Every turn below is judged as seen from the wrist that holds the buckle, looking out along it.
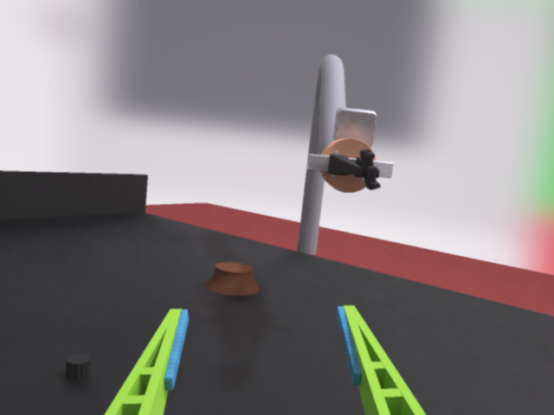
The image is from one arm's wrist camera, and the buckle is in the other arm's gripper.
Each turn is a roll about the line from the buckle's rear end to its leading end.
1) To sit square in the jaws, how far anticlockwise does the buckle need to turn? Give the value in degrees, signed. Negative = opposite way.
18

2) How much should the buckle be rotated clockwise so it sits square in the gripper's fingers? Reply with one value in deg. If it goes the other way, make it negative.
-18
